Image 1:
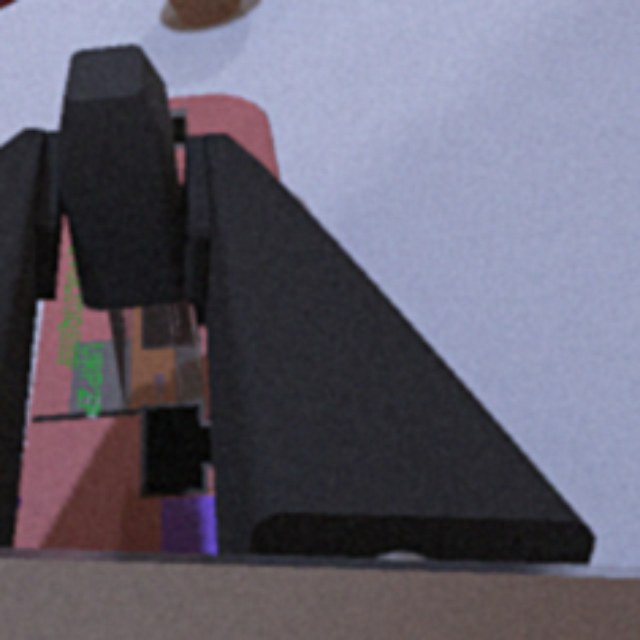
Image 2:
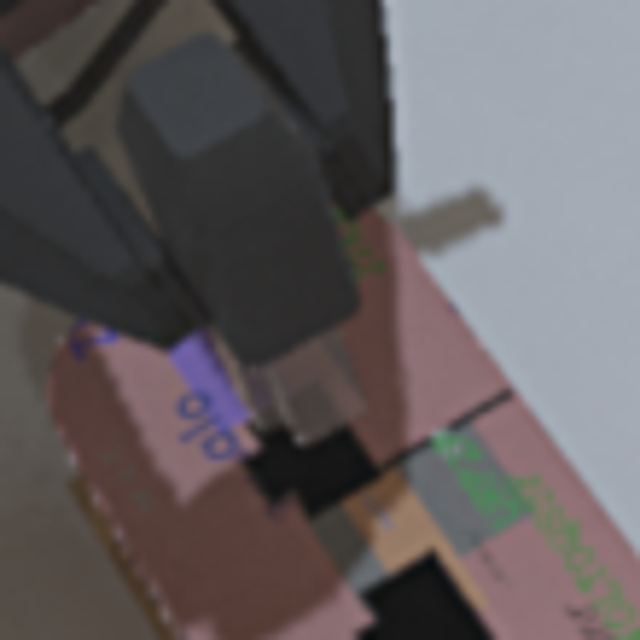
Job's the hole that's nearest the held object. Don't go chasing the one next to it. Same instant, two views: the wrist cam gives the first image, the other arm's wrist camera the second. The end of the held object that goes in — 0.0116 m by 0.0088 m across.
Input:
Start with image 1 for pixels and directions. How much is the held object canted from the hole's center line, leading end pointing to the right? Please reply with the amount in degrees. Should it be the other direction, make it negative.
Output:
1.2
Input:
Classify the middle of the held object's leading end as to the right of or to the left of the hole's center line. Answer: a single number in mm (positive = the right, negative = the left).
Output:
-1.1
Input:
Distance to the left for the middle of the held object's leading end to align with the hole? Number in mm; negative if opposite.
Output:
-1.1
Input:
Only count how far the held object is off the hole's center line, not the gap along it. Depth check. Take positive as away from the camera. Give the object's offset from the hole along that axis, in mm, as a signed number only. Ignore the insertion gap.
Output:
+1.5
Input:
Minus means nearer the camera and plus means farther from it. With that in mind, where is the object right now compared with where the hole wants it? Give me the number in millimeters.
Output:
+1.5 mm
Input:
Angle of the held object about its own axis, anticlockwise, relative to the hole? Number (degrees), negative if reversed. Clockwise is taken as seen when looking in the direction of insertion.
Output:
0.0
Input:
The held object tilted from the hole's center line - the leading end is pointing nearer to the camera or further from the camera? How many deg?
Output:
0.1° further
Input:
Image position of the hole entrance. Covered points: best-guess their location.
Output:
(173, 447)
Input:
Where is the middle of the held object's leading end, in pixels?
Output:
(152, 364)
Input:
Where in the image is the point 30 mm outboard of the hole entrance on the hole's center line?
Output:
(146, 242)
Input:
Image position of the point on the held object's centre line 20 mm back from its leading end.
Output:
(130, 225)
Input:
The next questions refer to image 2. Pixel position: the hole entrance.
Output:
(313, 449)
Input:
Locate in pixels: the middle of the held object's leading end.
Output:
(304, 385)
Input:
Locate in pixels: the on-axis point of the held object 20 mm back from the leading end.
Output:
(253, 248)
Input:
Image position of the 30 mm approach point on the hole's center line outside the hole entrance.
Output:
(233, 258)
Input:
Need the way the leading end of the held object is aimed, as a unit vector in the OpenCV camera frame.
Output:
[0.20, 0.50, 0.84]
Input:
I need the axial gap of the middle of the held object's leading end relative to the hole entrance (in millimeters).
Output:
11.4
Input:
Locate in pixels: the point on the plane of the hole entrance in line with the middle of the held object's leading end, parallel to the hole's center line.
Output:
(332, 453)
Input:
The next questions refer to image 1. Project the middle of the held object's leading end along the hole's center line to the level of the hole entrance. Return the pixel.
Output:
(162, 438)
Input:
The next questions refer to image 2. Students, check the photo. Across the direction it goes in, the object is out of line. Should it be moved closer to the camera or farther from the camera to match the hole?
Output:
Farther
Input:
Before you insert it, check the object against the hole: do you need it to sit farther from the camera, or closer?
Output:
Farther
